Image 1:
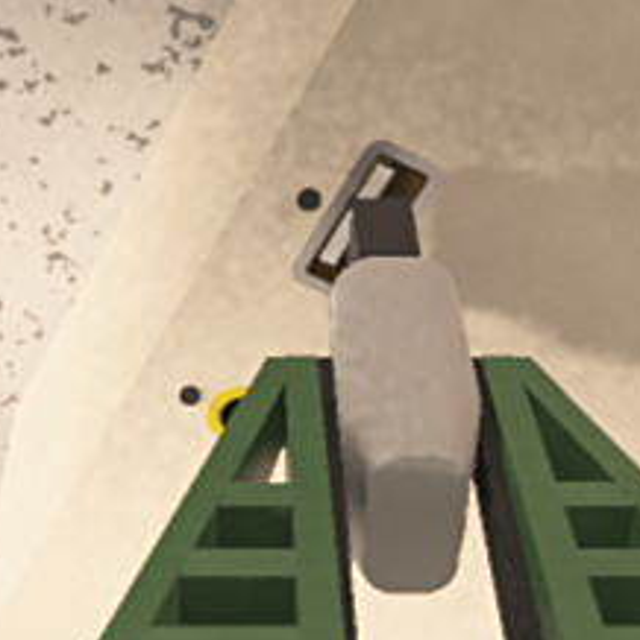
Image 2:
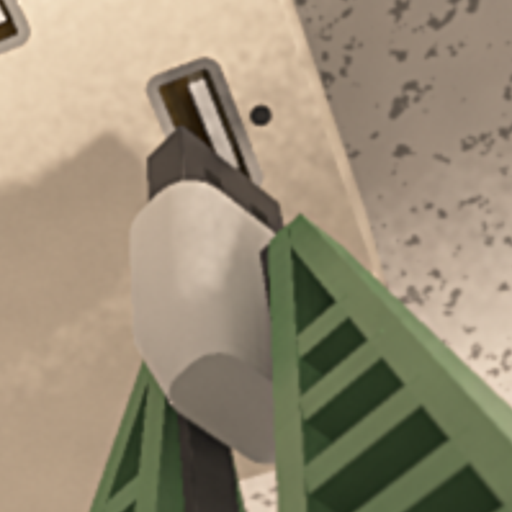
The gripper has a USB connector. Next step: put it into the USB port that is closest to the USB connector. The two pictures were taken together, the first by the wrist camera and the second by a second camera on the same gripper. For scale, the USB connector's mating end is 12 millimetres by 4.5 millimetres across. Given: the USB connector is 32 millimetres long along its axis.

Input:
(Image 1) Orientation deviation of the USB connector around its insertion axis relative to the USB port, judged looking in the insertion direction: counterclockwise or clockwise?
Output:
counterclockwise
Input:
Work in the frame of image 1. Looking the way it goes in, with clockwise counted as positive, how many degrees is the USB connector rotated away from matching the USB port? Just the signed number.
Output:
-27
